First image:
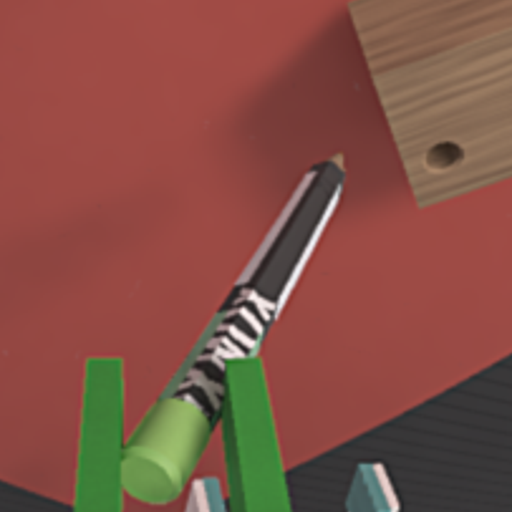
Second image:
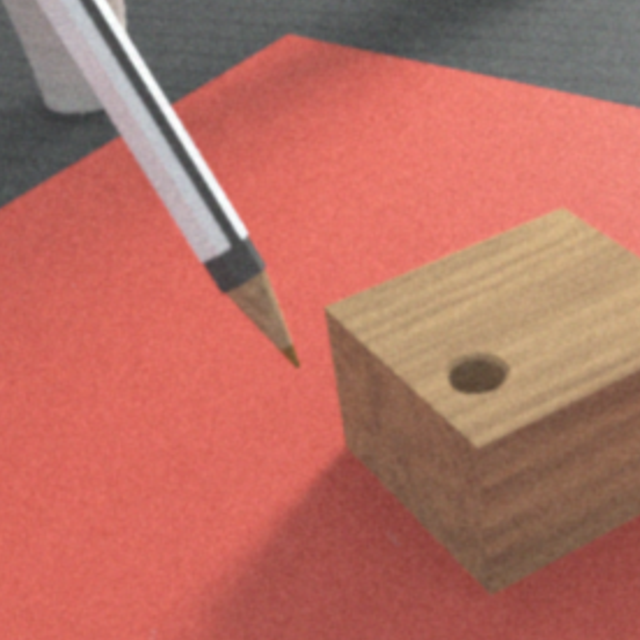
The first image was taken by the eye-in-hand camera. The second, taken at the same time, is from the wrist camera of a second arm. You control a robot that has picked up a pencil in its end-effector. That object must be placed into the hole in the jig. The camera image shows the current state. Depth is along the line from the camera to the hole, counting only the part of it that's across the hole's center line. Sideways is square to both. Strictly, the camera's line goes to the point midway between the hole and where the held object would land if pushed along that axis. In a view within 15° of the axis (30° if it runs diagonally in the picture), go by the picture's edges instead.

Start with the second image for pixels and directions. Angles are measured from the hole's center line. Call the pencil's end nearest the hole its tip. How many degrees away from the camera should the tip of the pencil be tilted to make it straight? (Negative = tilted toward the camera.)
22°

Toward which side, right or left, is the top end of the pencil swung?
left

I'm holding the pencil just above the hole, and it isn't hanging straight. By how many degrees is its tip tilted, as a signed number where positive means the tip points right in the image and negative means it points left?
23°

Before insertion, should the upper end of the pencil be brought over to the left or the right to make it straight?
right

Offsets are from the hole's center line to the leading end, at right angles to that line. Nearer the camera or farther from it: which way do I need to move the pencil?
Nearer the camera.

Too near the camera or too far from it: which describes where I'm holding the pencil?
Too far from it.

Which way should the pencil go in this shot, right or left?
It should go right.

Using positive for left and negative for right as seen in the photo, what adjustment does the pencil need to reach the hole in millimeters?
-33.1 mm
